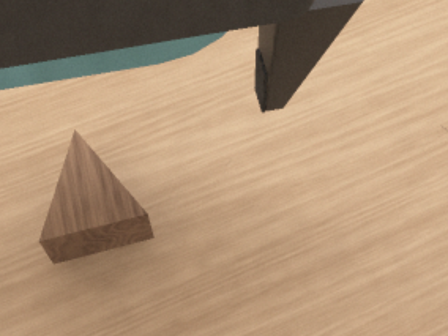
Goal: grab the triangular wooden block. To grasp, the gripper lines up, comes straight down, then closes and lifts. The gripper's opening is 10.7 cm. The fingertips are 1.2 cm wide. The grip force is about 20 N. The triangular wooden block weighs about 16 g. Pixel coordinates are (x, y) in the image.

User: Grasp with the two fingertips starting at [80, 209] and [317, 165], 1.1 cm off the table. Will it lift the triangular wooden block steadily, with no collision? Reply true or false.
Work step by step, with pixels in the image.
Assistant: Way in: a finger hits the triangular wooden block at [72, 207].
Answer: false
